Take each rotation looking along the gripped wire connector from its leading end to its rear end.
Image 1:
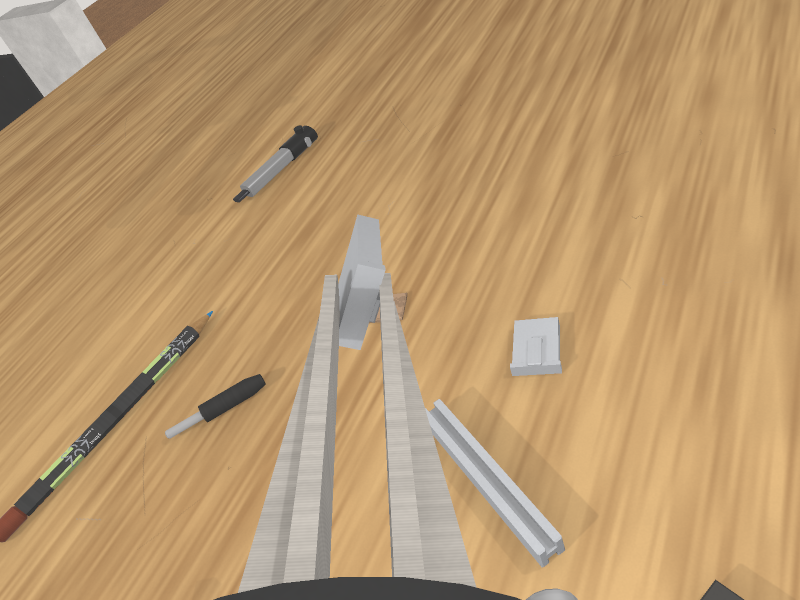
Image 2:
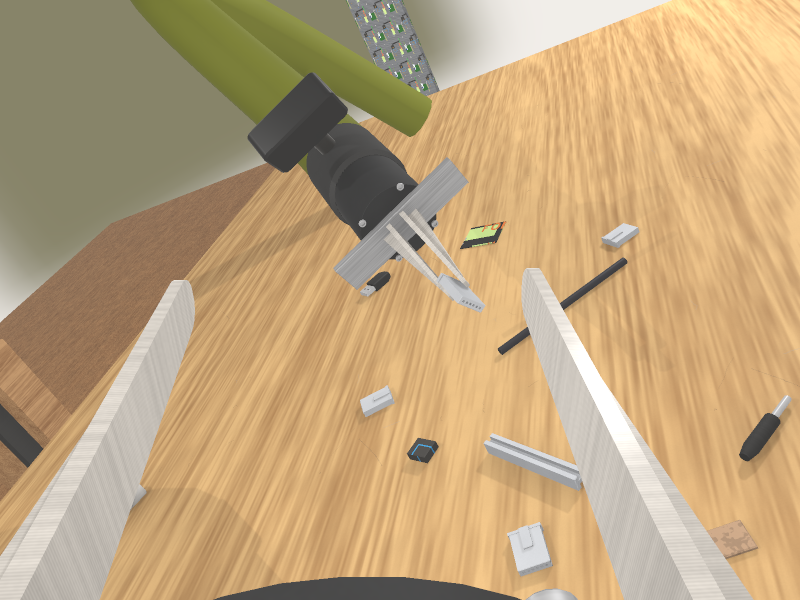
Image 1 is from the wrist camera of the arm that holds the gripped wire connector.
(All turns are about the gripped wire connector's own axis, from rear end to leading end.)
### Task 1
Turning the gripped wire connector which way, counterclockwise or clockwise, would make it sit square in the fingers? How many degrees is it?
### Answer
17° clockwise
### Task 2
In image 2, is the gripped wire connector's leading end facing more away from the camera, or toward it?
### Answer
toward
